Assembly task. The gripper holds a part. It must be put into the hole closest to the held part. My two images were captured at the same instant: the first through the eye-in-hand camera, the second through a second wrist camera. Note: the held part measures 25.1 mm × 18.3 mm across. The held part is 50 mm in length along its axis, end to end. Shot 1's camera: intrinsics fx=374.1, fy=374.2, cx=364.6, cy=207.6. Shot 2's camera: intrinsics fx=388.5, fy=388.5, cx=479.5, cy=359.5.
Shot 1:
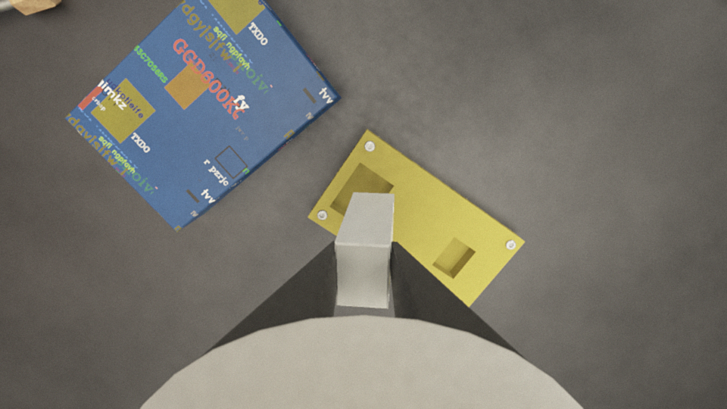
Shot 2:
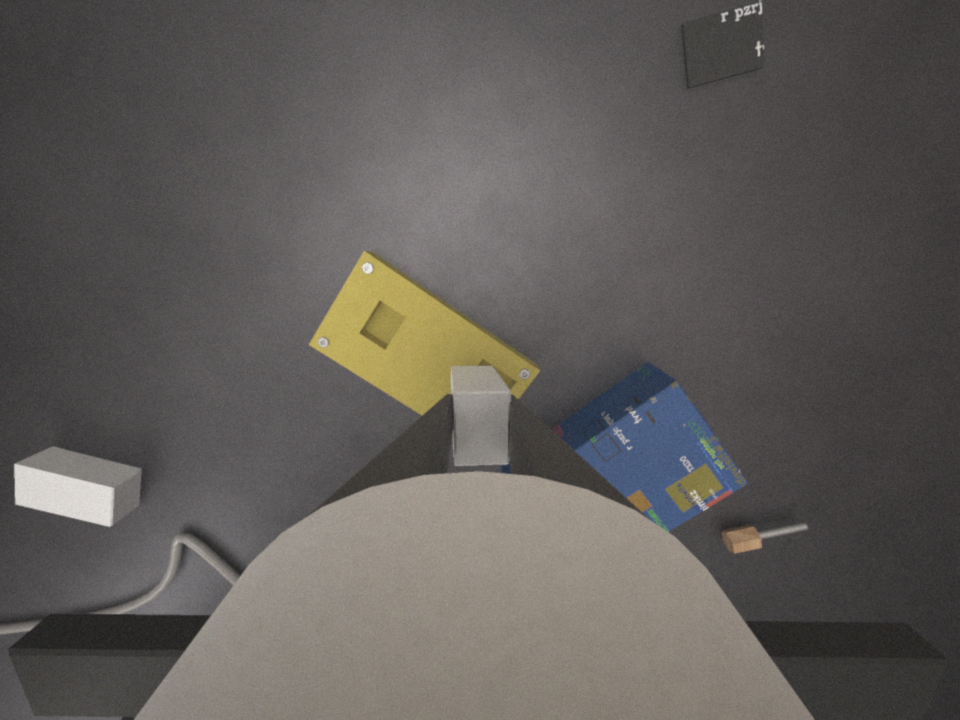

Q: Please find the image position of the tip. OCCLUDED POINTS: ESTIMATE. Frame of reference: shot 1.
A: (373, 218)

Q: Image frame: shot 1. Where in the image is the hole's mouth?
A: (361, 196)

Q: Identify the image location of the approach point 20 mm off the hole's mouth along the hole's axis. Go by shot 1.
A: (360, 206)

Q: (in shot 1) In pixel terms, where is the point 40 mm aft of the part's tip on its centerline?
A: (364, 262)

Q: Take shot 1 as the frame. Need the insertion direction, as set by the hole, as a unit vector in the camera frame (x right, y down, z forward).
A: [0.00, -0.27, 0.96]

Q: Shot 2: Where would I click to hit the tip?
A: (471, 393)

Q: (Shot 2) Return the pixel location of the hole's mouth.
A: (484, 391)

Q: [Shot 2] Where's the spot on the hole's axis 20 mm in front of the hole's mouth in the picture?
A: (484, 407)

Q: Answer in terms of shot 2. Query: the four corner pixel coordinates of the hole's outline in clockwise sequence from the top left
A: (482, 358), (517, 381), (485, 423), (451, 401)

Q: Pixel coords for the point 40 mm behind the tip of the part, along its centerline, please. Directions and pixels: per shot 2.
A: (479, 420)

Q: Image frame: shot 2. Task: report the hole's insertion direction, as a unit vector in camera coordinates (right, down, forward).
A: [0.00, -0.27, 0.96]

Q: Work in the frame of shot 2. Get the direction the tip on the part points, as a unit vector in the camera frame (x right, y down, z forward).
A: [-0.09, -0.15, 0.98]

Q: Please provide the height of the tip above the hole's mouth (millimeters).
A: 18.0 mm

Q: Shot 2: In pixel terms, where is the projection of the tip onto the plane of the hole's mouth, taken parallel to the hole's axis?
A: (472, 380)

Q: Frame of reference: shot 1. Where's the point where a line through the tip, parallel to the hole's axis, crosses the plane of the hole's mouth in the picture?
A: (372, 207)

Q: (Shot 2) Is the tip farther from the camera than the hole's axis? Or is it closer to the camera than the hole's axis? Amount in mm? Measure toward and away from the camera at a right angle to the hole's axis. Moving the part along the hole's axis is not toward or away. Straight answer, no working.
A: closer, 5.9 mm

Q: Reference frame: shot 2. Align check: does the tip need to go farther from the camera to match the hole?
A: yes

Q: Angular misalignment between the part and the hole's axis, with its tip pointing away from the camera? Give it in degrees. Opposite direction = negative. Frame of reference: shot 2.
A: 7

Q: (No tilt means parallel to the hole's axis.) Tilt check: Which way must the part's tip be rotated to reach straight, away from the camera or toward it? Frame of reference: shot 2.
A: The tip must be rotated 7° toward the camera.

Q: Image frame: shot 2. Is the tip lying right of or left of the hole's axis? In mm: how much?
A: left, 5.9 mm

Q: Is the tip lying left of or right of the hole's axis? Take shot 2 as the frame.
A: left

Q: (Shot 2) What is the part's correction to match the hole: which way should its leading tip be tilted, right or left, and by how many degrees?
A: Right, 5 degrees

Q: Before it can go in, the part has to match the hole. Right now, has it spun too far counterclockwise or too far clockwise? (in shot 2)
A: counterclockwise

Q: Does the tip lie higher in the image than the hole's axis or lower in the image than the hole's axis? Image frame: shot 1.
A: lower
